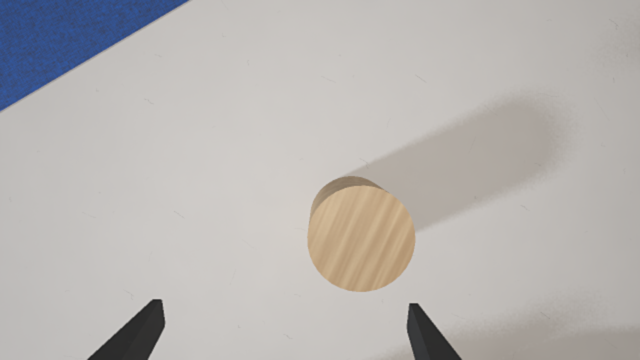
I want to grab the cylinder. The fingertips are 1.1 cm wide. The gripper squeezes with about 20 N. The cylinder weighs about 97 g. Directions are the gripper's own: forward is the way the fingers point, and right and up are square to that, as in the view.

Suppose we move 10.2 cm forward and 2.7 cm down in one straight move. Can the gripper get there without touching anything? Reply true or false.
false

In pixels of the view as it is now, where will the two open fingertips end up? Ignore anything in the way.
(233, 237) and (367, 239)

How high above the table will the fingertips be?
3.3 cm

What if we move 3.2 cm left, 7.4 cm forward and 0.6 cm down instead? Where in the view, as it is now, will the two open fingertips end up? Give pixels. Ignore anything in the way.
(157, 226) and (314, 228)
